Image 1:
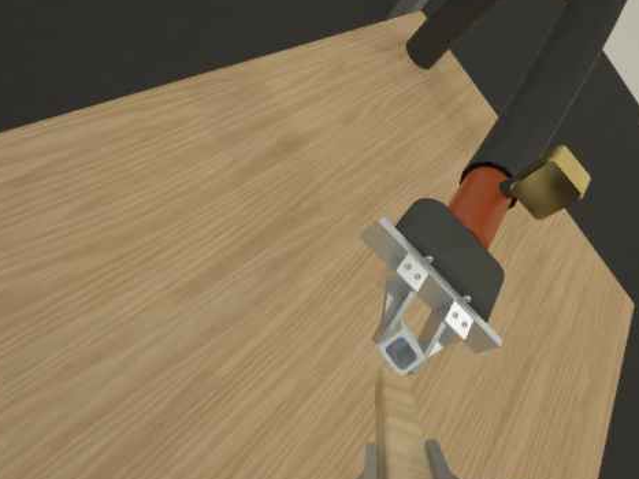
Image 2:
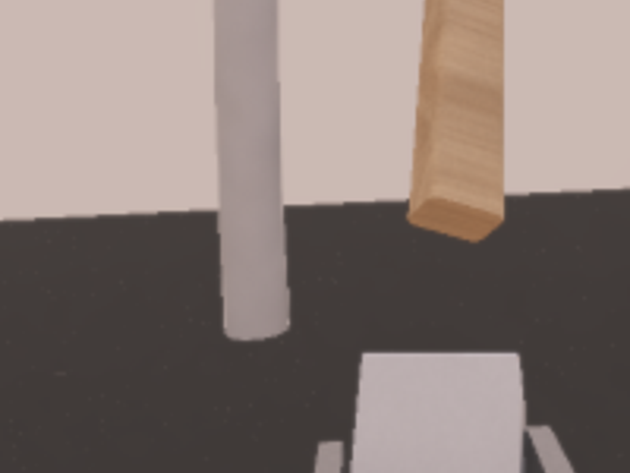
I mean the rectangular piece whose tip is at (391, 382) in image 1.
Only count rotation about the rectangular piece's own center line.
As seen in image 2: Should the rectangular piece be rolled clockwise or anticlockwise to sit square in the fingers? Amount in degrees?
22° clockwise
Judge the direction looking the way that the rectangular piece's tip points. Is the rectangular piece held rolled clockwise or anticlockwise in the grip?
Clockwise
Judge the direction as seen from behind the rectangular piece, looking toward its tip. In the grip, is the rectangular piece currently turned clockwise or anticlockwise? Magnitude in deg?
22° clockwise
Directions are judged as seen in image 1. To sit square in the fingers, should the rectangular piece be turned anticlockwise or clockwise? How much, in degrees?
22° anticlockwise
